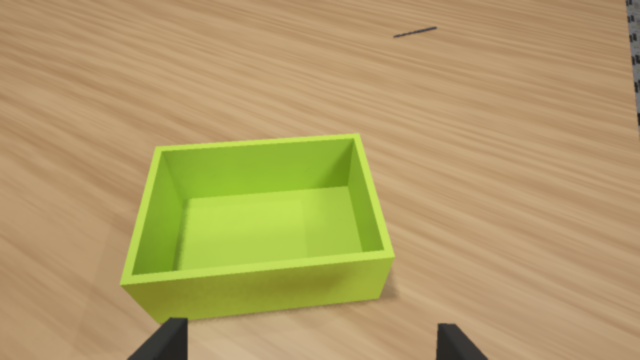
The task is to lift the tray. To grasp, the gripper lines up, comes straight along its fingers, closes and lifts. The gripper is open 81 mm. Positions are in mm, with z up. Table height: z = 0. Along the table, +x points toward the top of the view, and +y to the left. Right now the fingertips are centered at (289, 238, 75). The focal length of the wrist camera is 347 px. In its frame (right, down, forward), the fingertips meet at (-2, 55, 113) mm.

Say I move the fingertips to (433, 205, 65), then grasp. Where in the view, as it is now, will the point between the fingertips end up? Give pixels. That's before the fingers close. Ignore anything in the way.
(369, 104)

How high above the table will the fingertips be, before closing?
65 mm

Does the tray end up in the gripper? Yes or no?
No
